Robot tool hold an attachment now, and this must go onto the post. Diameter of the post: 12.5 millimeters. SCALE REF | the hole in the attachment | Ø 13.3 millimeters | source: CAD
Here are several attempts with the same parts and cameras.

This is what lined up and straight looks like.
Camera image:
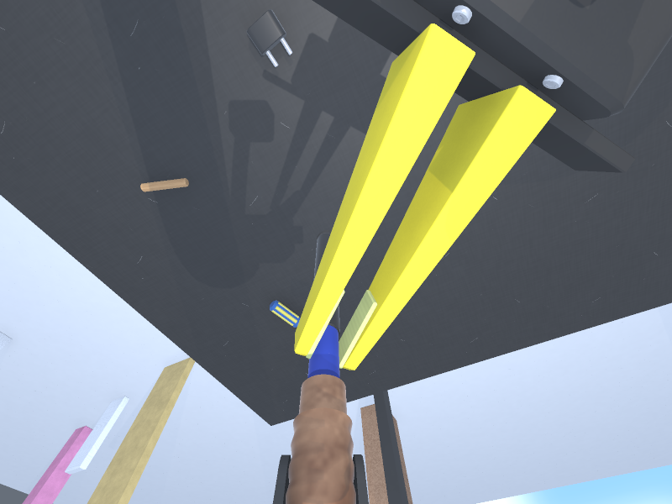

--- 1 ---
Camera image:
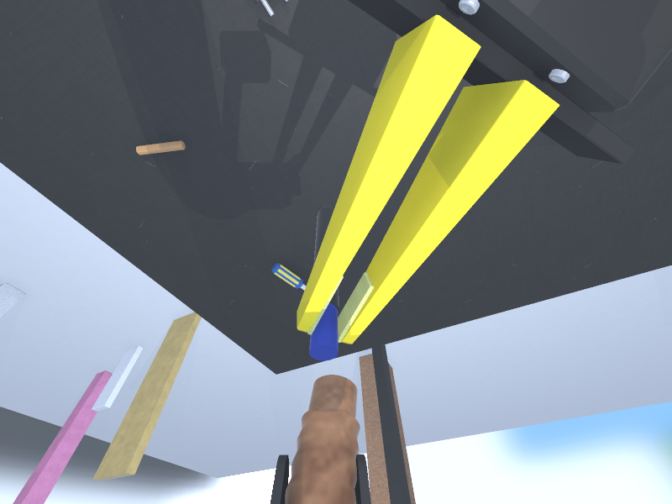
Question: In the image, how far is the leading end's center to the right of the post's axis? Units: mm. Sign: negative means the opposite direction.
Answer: +4.8
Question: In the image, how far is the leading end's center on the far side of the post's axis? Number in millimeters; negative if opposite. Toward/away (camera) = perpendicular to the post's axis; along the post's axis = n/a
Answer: -3.9
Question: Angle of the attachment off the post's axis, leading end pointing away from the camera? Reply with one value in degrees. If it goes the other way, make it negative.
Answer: +9
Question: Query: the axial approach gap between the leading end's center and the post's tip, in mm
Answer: 16.9 mm

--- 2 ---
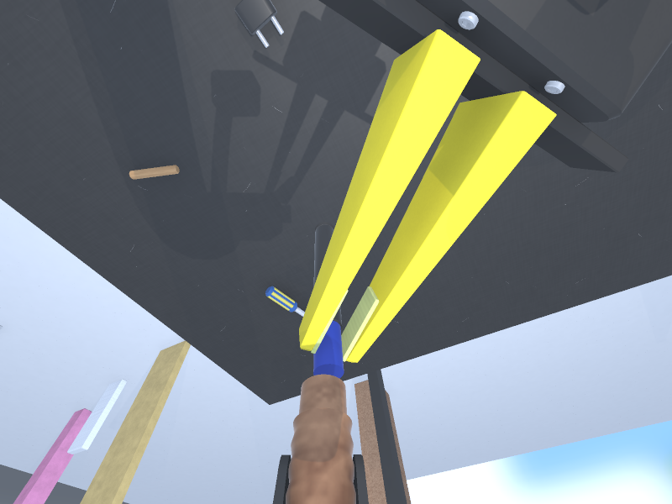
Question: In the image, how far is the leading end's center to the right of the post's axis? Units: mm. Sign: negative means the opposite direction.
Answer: -2.1
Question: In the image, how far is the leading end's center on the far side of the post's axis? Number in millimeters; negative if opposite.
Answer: -3.5
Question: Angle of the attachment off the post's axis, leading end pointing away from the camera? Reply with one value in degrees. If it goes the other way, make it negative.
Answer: +4
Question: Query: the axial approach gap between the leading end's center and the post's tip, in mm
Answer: 8.2 mm

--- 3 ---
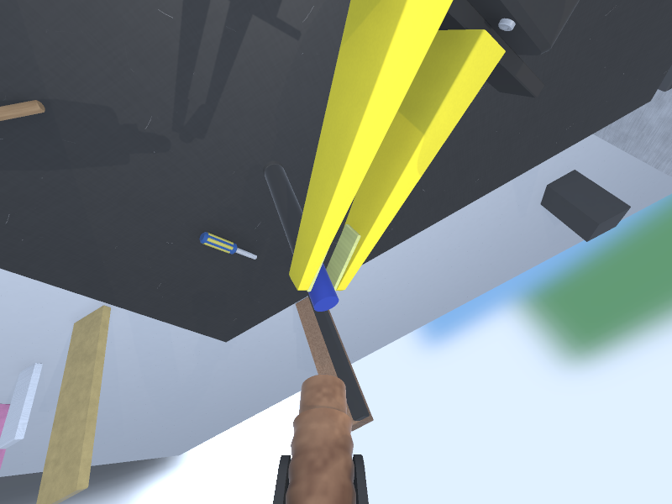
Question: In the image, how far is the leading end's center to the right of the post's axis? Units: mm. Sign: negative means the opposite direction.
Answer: -13.0
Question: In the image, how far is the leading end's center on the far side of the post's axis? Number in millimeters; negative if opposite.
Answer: -5.7
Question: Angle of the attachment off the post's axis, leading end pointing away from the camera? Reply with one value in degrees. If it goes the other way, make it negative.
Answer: +23
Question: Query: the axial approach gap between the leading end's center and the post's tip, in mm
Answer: 35.3 mm

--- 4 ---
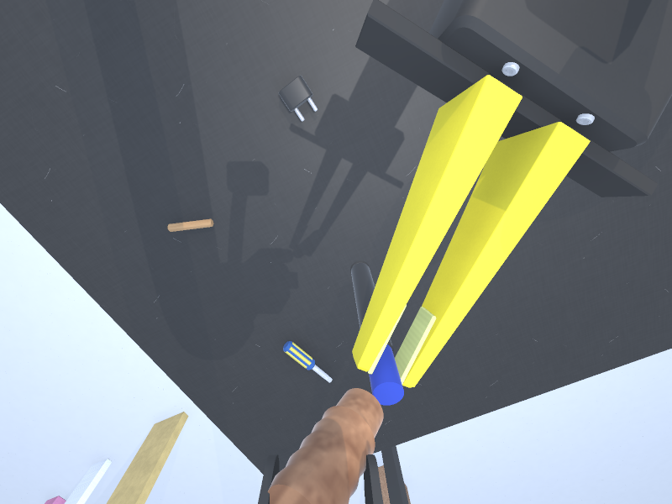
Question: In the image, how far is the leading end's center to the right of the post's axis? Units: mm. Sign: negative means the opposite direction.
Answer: -10.8
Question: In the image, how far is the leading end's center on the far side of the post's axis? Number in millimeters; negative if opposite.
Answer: +0.4
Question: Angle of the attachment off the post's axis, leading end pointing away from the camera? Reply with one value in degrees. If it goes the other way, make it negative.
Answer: +17
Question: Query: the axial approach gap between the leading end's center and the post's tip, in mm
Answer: 4.4 mm

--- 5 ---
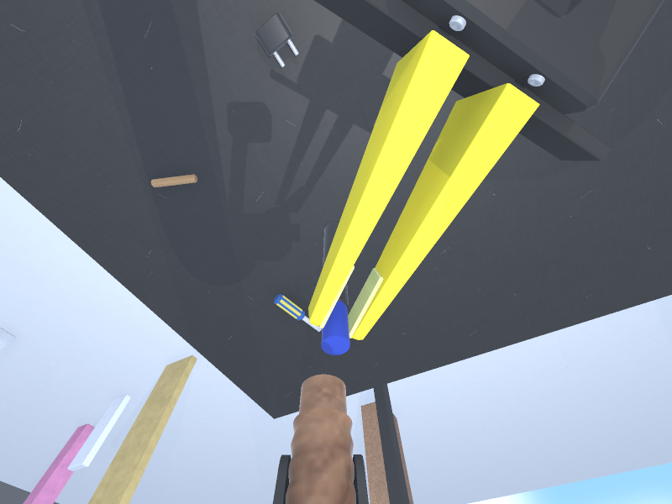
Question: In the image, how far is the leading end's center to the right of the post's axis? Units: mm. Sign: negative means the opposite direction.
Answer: -4.9
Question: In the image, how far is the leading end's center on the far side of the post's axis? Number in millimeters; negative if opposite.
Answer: +0.3
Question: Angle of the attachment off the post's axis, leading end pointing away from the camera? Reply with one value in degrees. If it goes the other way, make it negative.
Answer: 0
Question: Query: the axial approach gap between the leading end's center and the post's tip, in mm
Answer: 19.6 mm

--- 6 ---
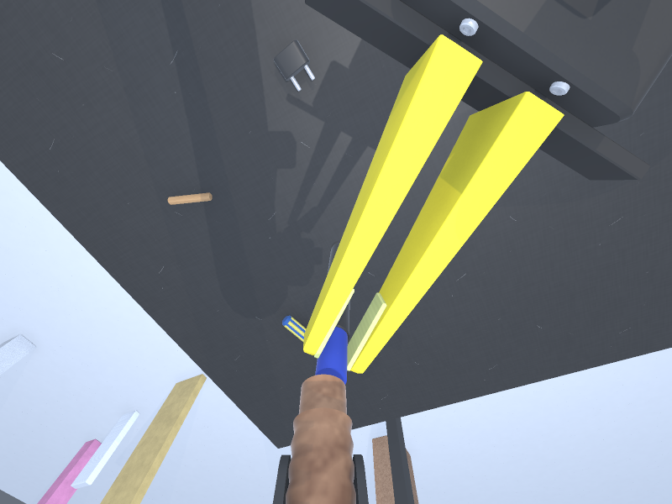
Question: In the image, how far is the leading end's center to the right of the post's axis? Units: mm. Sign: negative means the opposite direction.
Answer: -2.5
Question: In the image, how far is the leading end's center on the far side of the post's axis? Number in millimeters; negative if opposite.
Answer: +0.9
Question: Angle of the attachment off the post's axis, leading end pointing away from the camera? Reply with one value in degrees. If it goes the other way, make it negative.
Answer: -4
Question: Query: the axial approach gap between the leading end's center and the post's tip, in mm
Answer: 3.4 mm

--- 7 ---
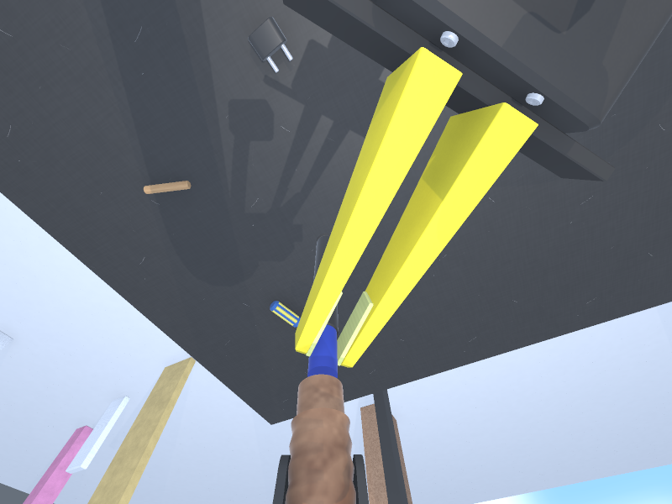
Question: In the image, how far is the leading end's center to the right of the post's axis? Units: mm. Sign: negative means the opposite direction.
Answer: -0.7
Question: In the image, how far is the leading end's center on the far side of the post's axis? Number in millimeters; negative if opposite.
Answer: -4.8
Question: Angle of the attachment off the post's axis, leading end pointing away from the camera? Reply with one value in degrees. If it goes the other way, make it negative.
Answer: 0
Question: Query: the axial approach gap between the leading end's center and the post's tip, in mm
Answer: 8.5 mm
